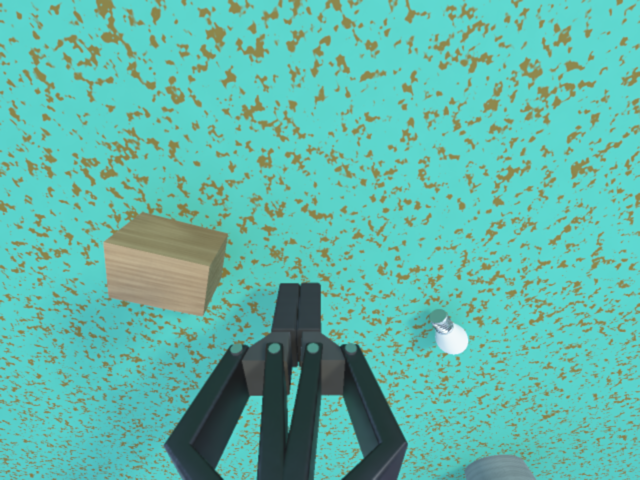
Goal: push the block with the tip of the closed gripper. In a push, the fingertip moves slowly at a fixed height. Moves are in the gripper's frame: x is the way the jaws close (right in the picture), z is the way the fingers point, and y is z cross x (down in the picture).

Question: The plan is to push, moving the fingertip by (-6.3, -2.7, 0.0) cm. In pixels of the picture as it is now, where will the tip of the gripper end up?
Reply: (174, 261)

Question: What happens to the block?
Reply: It slides, and turns counterclockwise by about 15° (seen from above).

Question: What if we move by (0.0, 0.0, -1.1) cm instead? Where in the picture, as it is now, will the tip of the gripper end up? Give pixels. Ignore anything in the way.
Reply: (299, 315)

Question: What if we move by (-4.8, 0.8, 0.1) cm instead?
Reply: (217, 310)

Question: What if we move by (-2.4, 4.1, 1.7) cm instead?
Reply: (269, 329)
